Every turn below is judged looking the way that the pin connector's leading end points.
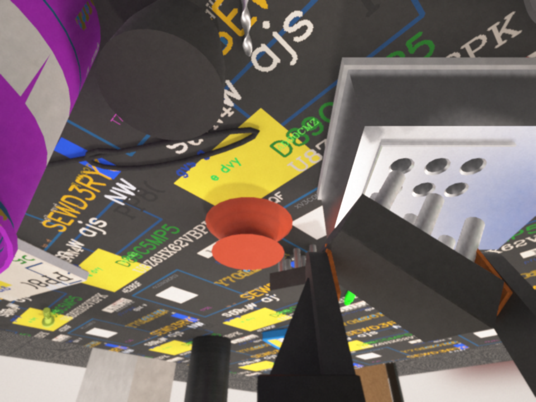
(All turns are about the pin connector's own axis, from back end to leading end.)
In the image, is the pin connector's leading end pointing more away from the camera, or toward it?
away
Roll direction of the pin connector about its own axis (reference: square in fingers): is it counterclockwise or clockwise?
clockwise
